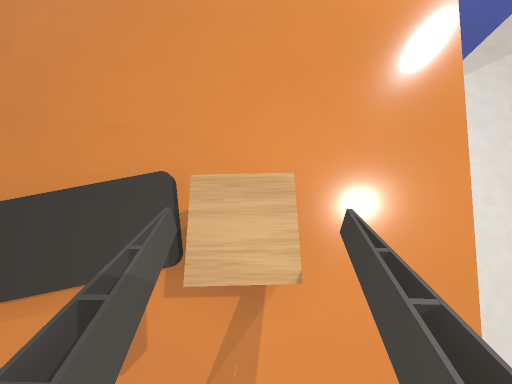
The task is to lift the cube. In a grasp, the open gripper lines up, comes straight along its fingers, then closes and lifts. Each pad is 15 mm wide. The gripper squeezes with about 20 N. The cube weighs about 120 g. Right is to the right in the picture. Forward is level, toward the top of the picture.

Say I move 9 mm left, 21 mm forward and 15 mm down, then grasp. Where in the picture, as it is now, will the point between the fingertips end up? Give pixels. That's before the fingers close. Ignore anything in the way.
[241, 187]

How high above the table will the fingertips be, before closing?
56 mm

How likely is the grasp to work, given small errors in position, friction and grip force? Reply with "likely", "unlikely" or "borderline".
likely
